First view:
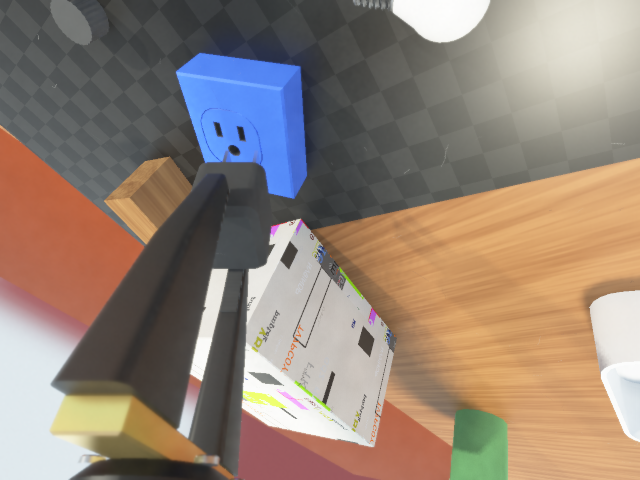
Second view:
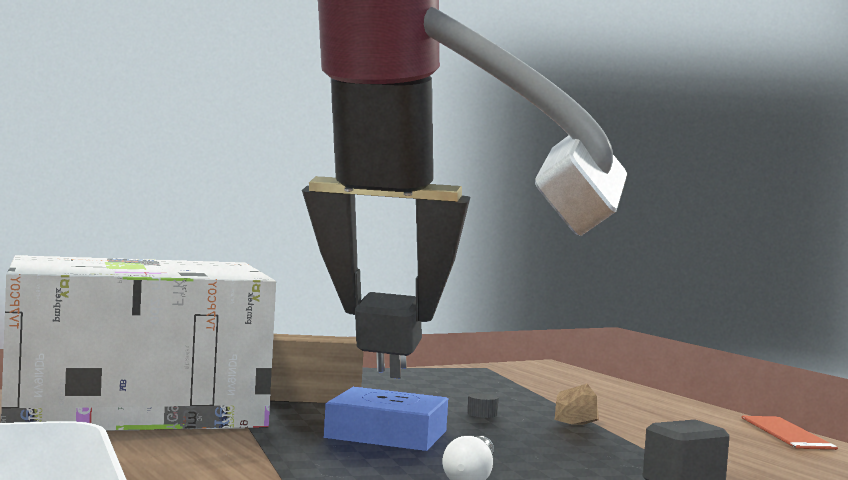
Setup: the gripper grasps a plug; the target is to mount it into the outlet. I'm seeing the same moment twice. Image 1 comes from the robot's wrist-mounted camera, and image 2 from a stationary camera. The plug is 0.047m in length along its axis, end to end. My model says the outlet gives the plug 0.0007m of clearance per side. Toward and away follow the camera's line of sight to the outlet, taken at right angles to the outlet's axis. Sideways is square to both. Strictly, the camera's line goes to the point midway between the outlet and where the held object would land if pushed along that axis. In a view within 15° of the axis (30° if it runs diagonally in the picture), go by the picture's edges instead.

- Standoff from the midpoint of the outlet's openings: 19.5 mm
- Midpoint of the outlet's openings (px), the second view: [391, 398]
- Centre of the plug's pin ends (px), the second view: [390, 372]

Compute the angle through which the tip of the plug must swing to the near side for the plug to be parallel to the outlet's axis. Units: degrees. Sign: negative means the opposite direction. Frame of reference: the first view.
12

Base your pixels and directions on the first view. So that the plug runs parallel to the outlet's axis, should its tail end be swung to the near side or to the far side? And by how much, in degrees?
Far side, 12°
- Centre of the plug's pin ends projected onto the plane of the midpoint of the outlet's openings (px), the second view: [388, 404]

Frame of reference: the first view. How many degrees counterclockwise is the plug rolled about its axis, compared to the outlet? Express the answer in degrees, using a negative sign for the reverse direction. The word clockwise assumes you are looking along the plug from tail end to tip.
-1

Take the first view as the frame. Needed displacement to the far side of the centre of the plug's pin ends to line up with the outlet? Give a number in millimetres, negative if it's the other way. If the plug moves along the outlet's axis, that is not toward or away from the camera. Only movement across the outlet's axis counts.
13.6

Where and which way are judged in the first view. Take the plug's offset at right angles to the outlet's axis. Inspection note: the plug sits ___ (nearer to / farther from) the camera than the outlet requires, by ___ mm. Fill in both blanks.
Nearer to, 13.6 mm
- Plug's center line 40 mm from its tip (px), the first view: [230, 231]

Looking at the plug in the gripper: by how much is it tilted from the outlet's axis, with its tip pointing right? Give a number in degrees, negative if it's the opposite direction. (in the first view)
-14
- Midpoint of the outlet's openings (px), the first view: [231, 140]

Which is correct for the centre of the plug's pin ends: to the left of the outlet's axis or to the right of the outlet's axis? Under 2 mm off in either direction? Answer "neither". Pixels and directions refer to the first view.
Right

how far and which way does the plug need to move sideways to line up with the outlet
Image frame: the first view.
11.5 mm left
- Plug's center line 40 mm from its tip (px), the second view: [388, 311]
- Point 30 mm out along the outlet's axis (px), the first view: [200, 177]
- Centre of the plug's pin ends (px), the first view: [245, 165]
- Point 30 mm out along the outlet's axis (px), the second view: [394, 350]
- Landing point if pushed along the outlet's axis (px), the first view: [262, 141]

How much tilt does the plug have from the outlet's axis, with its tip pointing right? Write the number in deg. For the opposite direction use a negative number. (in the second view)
5

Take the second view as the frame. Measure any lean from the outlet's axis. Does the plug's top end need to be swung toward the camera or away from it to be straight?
The top end needs to be swung away from the camera.

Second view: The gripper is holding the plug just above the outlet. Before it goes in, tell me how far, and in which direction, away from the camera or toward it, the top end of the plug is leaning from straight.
18 degrees, toward the camera
